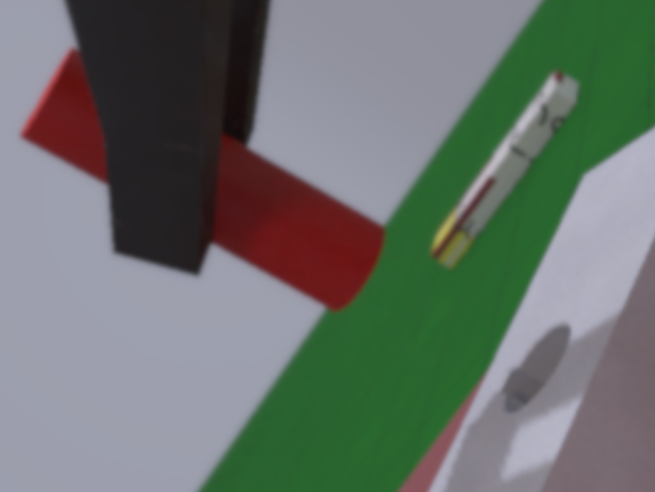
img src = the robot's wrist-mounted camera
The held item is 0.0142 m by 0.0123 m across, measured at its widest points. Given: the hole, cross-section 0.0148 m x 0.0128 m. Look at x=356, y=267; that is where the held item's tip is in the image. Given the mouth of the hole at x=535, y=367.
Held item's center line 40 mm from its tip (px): x=71, y=106
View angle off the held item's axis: 72 degrees
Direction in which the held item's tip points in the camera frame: [0.86, 0.48, 0.19]
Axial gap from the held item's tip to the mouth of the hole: 24.2 mm
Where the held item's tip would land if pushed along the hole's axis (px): x=516, y=377
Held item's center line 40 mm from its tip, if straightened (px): x=86, y=82
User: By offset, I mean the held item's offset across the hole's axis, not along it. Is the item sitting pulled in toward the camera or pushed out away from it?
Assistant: Pushed out away from the camera, 3.6 mm.
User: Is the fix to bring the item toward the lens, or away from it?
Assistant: Toward the lens, 3.6 mm.
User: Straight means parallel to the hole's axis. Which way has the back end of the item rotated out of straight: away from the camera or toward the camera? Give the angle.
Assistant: Toward the camera, 9°
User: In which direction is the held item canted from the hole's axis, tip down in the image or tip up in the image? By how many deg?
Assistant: Up, 5 degrees
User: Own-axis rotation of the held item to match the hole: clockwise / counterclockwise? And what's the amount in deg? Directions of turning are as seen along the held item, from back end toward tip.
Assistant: Clockwise, 11 degrees
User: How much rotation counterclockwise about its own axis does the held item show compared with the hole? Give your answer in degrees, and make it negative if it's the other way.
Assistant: +11
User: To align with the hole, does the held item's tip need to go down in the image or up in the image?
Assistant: Up
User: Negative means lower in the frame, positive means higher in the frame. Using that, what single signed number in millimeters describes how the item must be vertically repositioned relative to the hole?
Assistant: +2.3 mm
